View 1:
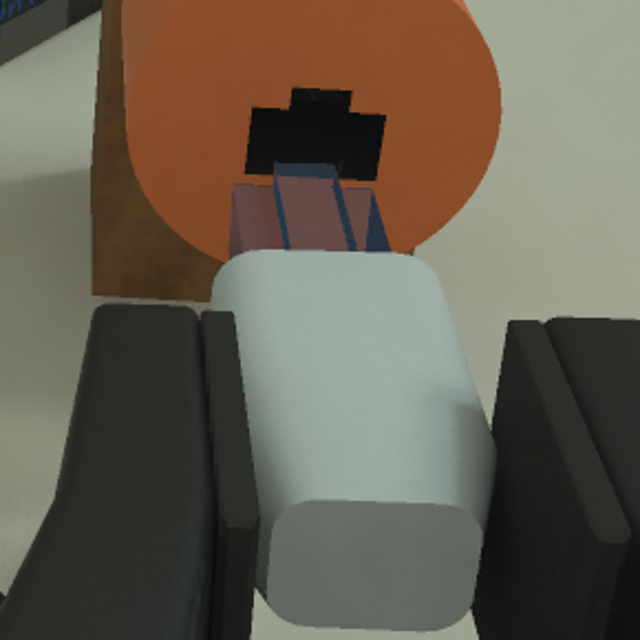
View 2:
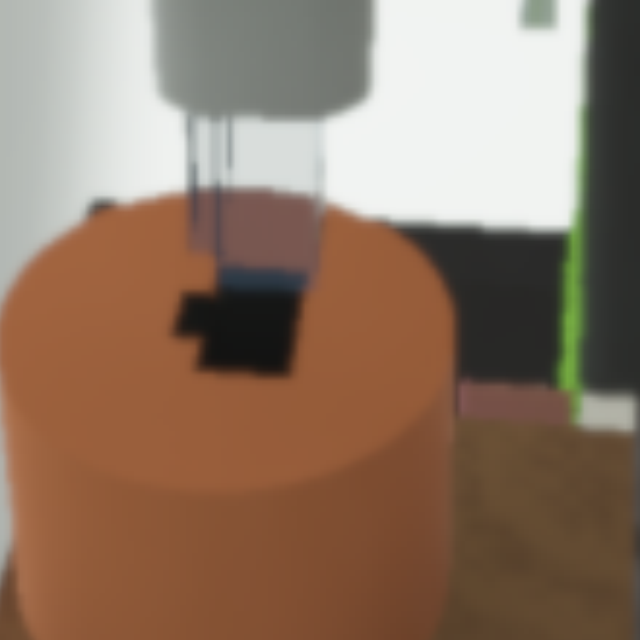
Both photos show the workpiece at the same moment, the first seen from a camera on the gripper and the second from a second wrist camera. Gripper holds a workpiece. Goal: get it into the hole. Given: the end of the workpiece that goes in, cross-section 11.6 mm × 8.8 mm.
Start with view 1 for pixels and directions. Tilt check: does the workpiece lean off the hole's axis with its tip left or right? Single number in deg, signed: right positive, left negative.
1
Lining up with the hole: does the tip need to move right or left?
Right
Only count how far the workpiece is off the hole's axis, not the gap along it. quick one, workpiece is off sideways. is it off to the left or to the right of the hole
to the left
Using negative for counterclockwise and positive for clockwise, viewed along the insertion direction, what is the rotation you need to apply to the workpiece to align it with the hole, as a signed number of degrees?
+3°
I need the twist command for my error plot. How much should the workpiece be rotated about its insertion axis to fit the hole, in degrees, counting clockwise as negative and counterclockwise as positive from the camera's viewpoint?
-3°
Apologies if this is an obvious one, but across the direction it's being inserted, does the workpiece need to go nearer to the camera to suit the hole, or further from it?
nearer
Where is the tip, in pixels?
x=299, y=217
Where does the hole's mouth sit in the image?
x=314, y=144
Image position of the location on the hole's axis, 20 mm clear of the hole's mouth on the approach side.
x=348, y=271
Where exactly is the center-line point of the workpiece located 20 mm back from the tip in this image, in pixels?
x=330, y=365
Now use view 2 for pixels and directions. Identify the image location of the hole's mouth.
x=253, y=319
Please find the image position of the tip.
x=274, y=236
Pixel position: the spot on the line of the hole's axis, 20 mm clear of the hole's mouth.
x=245, y=84
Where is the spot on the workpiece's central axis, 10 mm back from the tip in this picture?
x=270, y=115
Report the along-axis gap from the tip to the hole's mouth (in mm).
9.3
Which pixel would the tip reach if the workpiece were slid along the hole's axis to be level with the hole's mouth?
x=276, y=342
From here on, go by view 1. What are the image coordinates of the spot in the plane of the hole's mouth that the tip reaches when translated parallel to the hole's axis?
x=286, y=162
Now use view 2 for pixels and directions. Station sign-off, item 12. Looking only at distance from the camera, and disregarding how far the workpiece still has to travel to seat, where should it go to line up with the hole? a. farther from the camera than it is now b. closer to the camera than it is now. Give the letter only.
a
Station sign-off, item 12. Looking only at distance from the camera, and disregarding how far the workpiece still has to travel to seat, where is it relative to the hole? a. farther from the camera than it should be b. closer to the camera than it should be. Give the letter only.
b
